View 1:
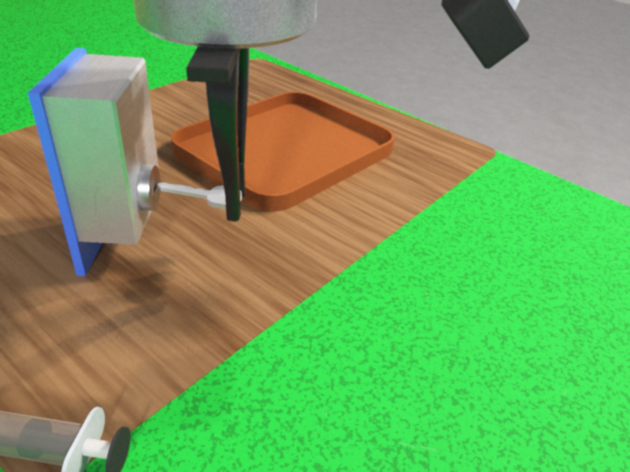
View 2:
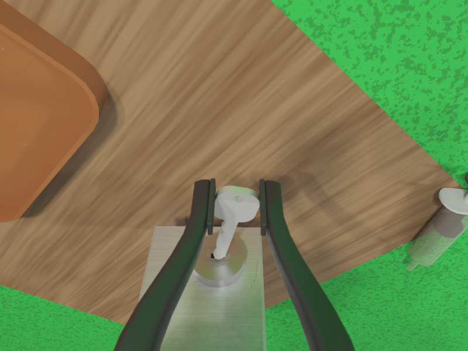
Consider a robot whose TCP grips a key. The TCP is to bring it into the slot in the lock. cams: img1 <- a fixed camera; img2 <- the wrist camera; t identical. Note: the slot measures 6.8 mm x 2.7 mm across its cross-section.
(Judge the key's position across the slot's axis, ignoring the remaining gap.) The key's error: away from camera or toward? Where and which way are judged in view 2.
Toward the camera.
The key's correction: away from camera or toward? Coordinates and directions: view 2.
Away from the camera.
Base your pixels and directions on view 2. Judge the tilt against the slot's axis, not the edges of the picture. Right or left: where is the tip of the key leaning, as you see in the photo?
left
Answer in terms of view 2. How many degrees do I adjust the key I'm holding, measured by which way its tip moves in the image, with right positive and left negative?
12°
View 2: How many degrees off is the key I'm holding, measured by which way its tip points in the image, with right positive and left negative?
-12°
